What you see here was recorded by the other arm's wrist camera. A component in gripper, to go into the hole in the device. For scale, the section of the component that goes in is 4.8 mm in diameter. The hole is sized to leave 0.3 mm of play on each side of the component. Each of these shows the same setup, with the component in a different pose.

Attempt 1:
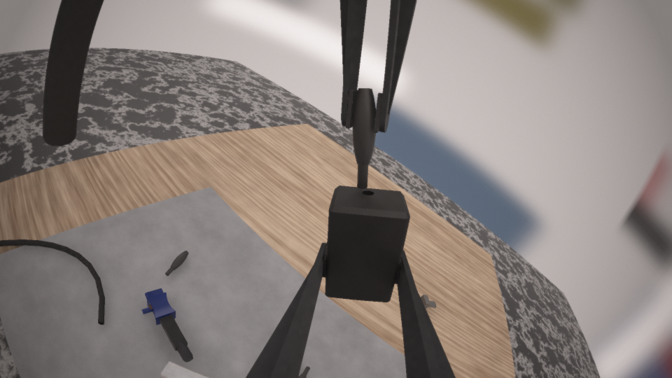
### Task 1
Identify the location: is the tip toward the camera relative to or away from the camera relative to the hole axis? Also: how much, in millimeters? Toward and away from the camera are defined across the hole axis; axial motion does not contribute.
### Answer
1 mm away
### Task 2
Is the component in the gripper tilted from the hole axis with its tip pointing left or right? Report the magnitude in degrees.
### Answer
3° right
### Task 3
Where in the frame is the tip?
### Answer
(362, 187)
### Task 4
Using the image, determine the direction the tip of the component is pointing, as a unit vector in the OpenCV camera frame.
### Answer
[0.00, 0.93, 0.38]

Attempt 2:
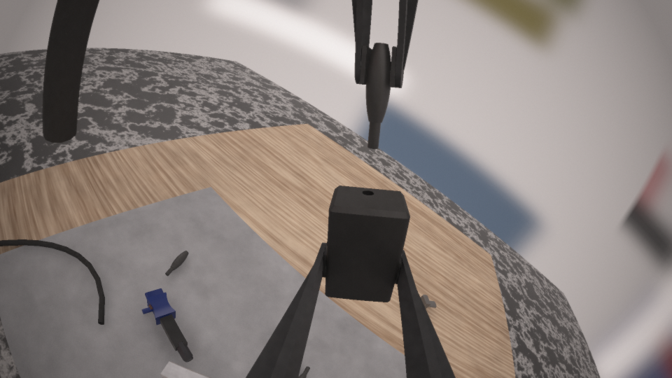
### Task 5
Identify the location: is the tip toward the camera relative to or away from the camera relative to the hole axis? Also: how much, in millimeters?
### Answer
0 mm
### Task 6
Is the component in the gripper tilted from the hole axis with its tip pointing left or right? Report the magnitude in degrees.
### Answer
0°
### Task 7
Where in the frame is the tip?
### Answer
(372, 147)
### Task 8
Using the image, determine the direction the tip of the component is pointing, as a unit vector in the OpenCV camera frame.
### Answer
[-0.06, 0.92, 0.40]

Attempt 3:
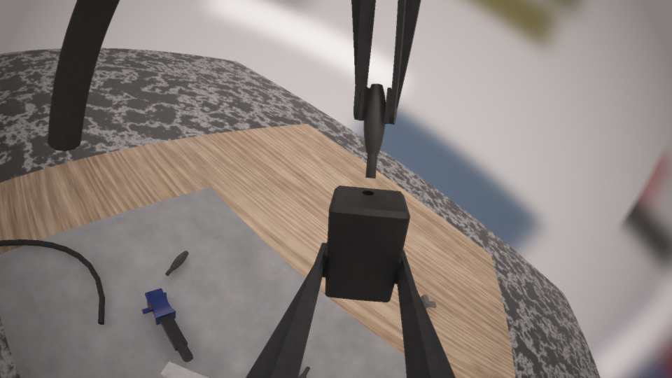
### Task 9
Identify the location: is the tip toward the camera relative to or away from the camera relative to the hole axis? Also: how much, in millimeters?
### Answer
3 mm away
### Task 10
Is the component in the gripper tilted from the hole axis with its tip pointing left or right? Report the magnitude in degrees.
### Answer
1° right
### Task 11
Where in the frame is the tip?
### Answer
(370, 178)
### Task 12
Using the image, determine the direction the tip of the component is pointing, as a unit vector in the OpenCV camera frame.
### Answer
[-0.08, 0.99, 0.07]
